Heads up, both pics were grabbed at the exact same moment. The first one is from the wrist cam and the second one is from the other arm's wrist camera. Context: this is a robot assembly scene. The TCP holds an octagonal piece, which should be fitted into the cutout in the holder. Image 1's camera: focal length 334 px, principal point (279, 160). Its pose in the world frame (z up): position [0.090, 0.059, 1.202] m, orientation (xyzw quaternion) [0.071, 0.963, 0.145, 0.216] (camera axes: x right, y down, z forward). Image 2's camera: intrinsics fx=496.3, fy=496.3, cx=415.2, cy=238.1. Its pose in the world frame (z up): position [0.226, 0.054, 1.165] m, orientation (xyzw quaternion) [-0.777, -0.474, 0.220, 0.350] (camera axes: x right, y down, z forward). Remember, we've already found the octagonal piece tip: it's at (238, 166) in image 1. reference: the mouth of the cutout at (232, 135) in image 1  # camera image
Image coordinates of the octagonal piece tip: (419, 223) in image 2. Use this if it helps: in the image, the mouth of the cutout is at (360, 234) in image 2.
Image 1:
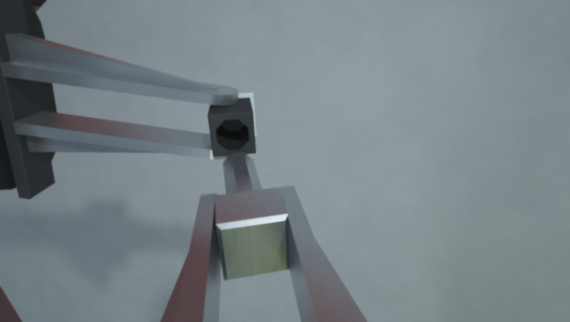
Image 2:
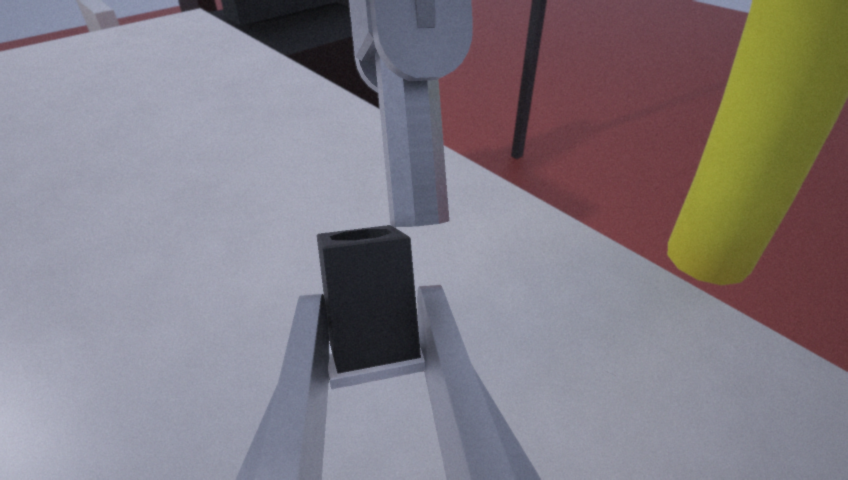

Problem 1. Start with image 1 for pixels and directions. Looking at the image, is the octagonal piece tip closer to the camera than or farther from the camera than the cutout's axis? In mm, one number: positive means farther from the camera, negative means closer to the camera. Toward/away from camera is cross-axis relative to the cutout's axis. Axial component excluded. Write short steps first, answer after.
Image 1: tip at (238, 166), cutout at (232, 135)
Image 2: tip at (419, 223), cutout at (360, 234)
Let g be the gap along the axis, d the offset away from image 1's camera, and s the offset to the right in image 1
s ≈ 1.8 mm
In image 1 it looks 11.6 mm out along the axis: 0.32 g + 0.95 d - 0.02 s = 11.6
In image 2 it looks 1.0 mm out along the axis: 0.99 g + 0.01 d + 0.16 s = 1.0
Solving: g = 0.6 mm, d = 12.0 mm
So: 12.0
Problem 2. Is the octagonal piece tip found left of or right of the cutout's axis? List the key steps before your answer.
Tip at (238, 166), cutout at (232, 135)
Gap along the axis ≈ 0.5 mm
Pushed straight in, it lands at (238, 165)
Its miss has a component of 5.0 px right
Scale that way ≈ 2.77 px/mm
Offset = 5.0 / 2.77 = 1.8 mm
So: right
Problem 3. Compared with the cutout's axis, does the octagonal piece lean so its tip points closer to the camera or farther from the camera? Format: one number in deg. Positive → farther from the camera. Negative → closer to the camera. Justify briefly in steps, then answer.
If it were straight, the octagonal piece would be seen about 24° from end-on
It's seen about 25° from end-on
Its rear end leans 25 - 24 = 1° farther from the camera, so its tip points closer to the camera
So: -1
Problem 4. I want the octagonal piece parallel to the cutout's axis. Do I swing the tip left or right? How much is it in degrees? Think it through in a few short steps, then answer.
Tip at (238, 166)
30 mm back along its center line: (247, 208)
If it were straight, that would be at (240, 208)
The difference has a component of 6.9 px right
At about 3.48 px/mm, that's 6.9 / 3.48 = 2.0 mm
Its rear end leans asin(2.0 / 30) = 4° that way, so its tip points left
So: 4° right
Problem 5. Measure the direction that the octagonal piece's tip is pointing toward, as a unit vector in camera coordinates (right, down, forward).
[-0.19, -0.39, 0.90]
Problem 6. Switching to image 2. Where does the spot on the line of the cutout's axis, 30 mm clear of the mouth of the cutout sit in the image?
(343, 72)
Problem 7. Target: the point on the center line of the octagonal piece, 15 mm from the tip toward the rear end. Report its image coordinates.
(413, 147)
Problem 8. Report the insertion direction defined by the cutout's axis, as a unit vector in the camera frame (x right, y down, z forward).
[0.08, 0.98, 0.18]
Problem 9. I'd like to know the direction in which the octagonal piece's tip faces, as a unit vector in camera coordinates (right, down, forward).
[0.09, 0.99, 0.12]
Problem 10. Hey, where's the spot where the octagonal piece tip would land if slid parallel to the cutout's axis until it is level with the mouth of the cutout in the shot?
(419, 226)
